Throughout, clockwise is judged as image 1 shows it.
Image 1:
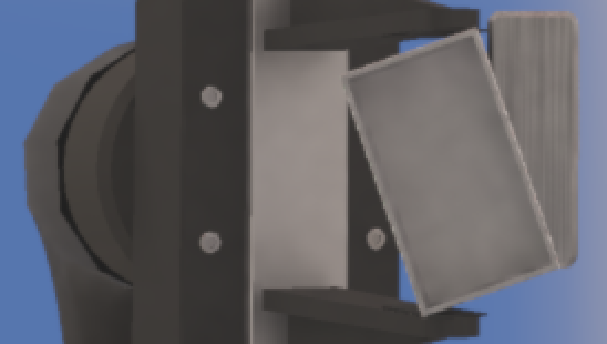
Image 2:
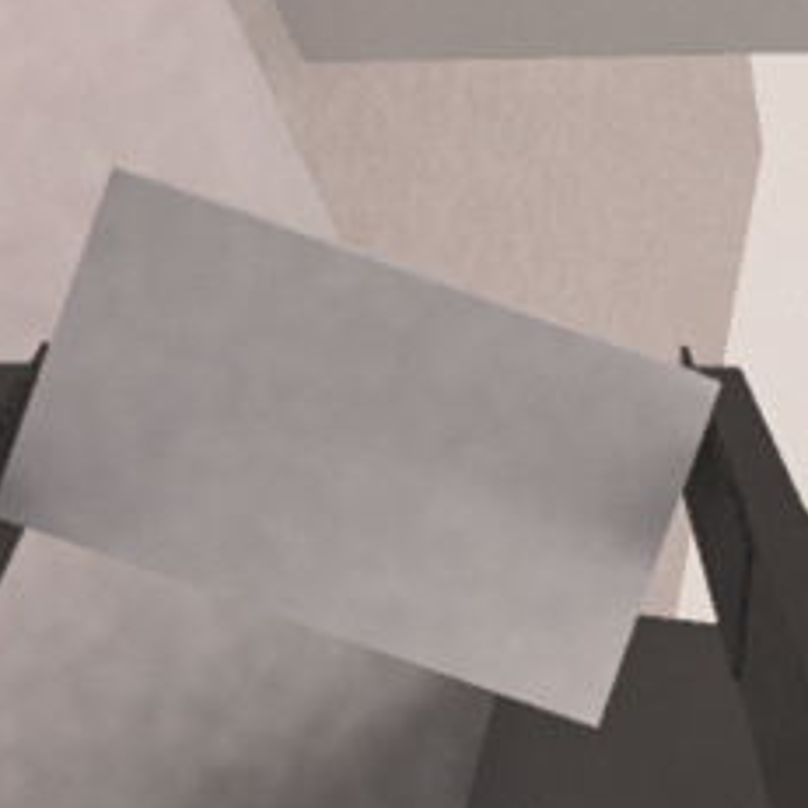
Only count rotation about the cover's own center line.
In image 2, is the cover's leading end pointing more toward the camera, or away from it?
away
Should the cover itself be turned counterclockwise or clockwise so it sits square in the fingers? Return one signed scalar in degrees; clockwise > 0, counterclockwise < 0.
19
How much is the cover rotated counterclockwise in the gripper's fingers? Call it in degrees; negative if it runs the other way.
19
